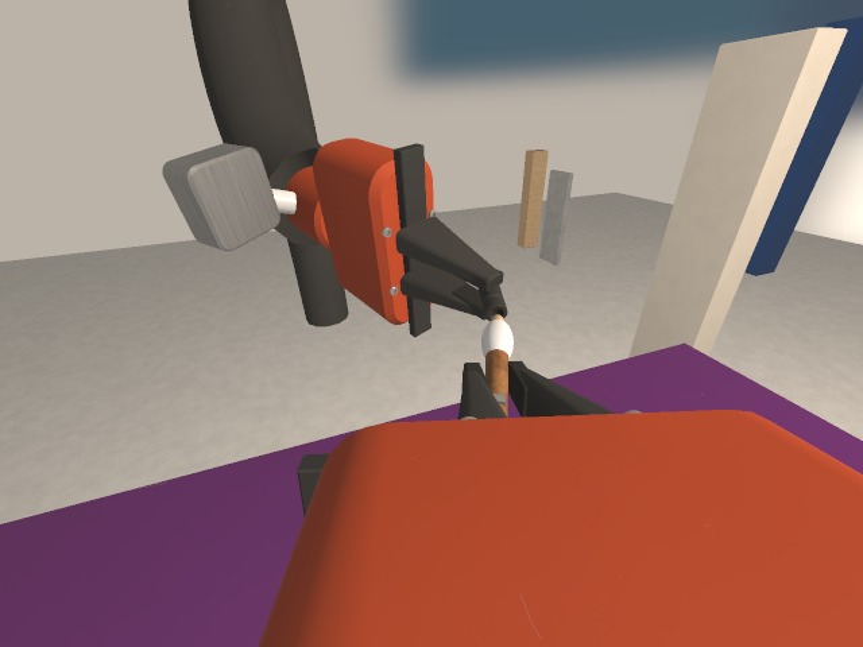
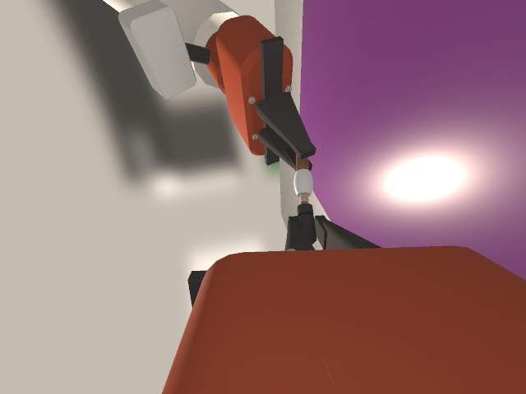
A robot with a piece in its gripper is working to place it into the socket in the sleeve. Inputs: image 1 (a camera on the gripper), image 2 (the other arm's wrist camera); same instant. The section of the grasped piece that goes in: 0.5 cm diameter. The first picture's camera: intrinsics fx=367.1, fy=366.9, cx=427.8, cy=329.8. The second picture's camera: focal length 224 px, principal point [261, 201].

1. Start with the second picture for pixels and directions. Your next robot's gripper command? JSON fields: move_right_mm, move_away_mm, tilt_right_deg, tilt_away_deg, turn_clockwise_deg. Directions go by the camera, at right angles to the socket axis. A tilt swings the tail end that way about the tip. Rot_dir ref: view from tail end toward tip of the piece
{"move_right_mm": -0.2, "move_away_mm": 0.2, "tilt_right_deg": -3, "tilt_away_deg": 10, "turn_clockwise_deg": 0}
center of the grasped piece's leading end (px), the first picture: [497, 319]
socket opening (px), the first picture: [496, 314]
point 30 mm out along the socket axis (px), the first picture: [511, 367]
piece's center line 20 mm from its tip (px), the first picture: [497, 354]
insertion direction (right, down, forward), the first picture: [-0.04, -0.67, 0.74]
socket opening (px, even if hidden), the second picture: [304, 206]
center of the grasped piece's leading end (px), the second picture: [304, 202]
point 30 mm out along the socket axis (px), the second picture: [300, 169]
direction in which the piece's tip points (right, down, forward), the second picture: [-0.02, 0.93, -0.37]
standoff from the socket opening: 3 mm
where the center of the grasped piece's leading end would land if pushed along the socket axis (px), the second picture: [305, 206]
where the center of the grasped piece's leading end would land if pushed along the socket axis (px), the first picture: [496, 314]
